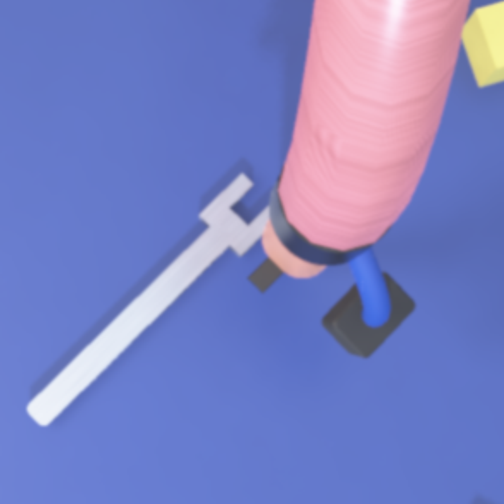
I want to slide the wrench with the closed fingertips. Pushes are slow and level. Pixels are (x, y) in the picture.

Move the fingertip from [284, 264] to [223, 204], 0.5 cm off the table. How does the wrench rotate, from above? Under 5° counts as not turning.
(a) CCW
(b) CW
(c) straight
a
